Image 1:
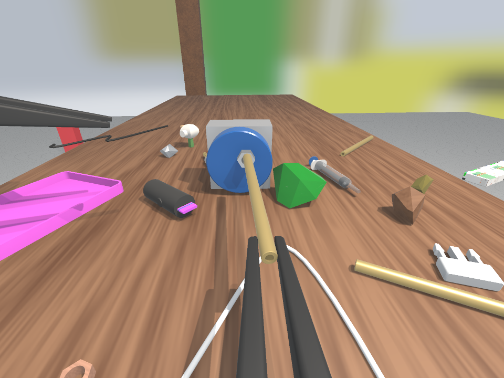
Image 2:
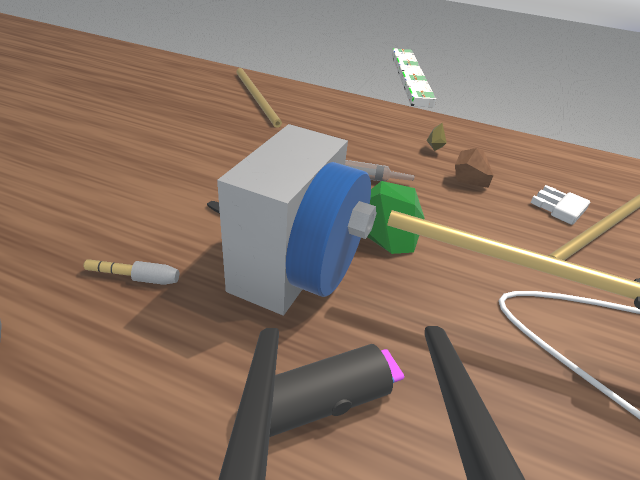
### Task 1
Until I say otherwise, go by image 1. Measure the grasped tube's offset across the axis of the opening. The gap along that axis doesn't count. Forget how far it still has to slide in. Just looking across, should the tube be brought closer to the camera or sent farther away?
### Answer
farther away

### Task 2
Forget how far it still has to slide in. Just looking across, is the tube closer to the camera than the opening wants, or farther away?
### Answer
closer

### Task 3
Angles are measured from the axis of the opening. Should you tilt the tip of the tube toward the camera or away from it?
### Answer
away

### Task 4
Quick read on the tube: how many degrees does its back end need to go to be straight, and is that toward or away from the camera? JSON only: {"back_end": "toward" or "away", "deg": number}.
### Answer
{"back_end": "toward", "deg": 2}

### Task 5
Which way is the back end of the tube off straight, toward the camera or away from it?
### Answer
Away from the camera, by 2°.

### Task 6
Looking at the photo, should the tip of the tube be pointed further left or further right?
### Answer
It should be pointed further right.

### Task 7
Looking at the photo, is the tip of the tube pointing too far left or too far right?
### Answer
It's pointing too far left.
